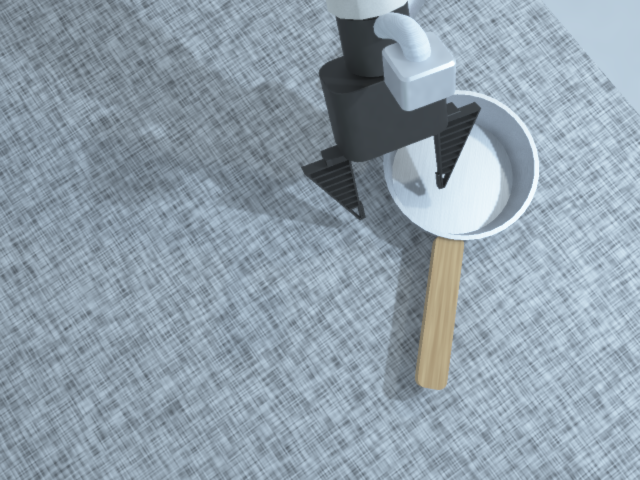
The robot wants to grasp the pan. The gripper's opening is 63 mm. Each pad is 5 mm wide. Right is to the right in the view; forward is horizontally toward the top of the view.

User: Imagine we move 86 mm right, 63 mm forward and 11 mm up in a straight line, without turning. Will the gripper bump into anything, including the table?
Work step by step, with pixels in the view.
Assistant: Path of the gripper's tip: [401, 201] to [509, 122]
Height above the table: 21 mm to 33 mm
After 25 mm, a finger hits the pan at [388, 187].
Answer: Yes.
